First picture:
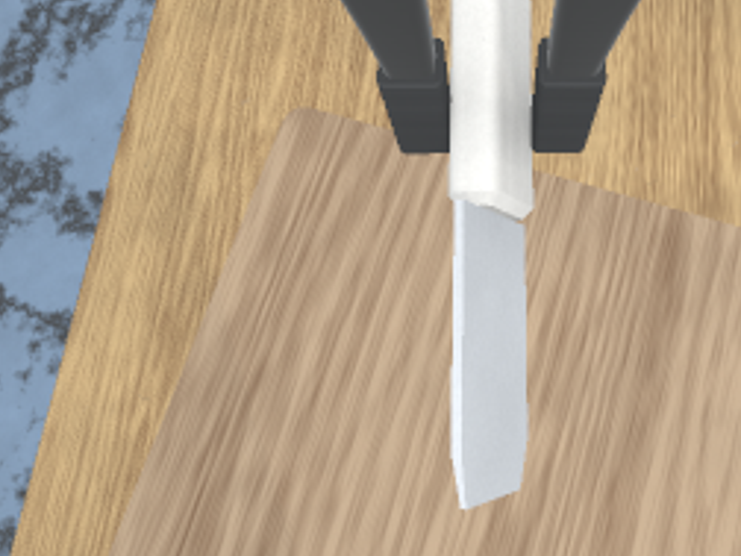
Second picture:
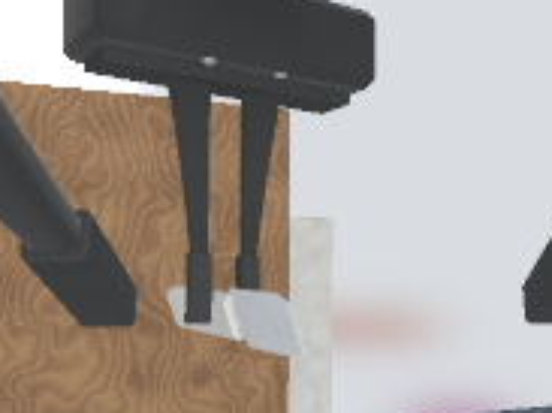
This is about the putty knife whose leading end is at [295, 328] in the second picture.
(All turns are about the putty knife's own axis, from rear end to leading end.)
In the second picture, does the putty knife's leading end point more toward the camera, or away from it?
Toward
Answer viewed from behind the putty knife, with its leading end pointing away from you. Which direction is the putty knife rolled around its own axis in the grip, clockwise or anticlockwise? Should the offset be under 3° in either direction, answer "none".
Clockwise
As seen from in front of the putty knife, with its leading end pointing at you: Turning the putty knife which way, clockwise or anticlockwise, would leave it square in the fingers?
Clockwise
